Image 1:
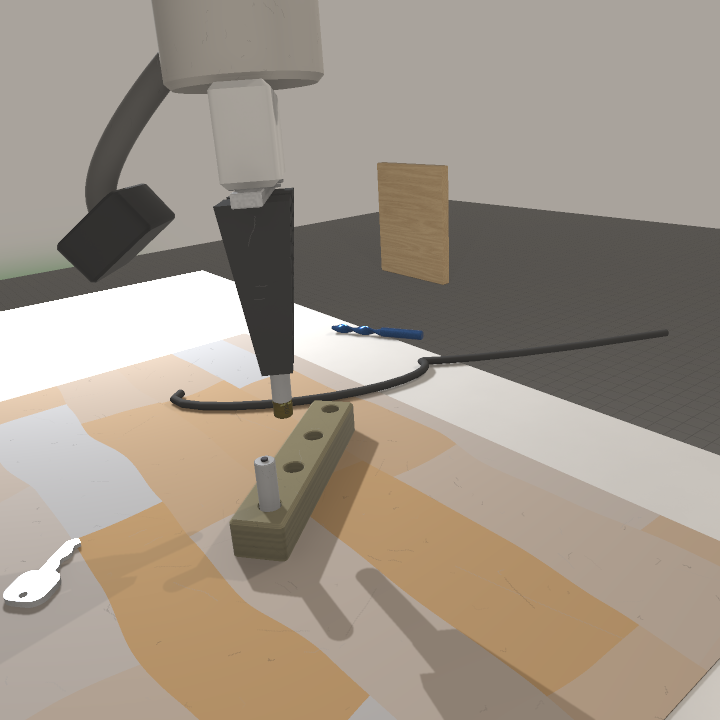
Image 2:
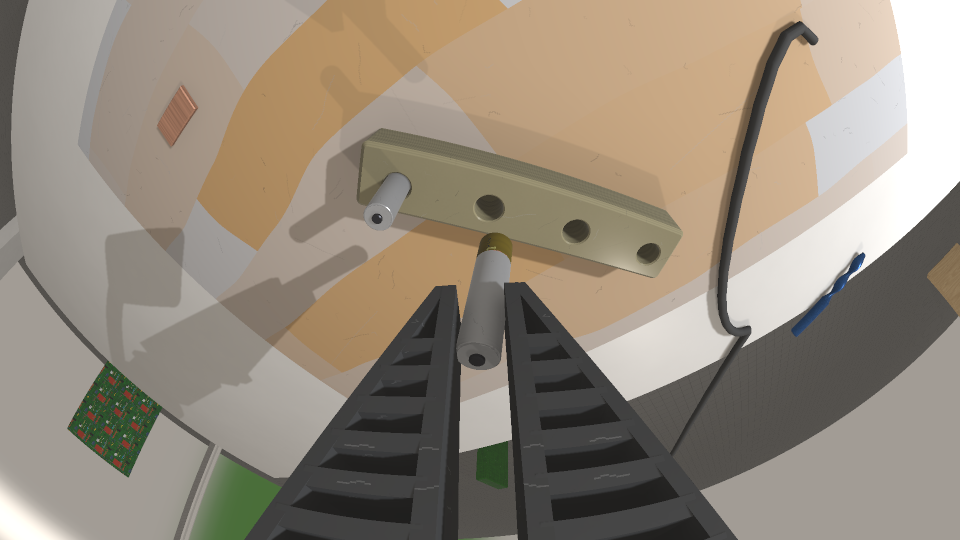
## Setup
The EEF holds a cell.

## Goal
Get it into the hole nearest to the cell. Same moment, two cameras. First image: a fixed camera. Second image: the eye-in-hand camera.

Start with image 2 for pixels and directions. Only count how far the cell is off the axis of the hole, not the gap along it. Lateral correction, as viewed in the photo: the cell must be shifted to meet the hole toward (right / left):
Left
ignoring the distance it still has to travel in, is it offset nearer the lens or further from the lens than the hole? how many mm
nearer the lens, 2.9 mm
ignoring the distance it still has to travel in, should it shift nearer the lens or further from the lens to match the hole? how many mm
further from the lens, 2.9 mm
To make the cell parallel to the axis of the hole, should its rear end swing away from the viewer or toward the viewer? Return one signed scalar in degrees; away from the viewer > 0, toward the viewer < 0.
-1
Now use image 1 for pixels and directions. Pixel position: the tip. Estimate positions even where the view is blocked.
[283, 414]
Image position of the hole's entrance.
[293, 466]
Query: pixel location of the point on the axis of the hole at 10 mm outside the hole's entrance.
[292, 450]
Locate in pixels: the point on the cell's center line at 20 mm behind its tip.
[280, 381]
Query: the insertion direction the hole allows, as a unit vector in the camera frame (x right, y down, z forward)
[0.06, 0.93, 0.36]
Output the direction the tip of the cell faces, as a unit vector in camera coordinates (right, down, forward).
[0.03, 0.90, 0.44]
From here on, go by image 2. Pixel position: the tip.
[496, 245]
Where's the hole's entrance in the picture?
[488, 208]
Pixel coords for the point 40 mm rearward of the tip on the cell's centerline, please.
[479, 344]
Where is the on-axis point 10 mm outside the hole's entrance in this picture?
[488, 220]
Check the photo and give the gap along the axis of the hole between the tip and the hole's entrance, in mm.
31.2 mm
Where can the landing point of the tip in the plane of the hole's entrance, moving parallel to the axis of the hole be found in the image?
[496, 202]
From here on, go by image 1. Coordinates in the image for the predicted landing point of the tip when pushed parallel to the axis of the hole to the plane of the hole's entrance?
[289, 464]
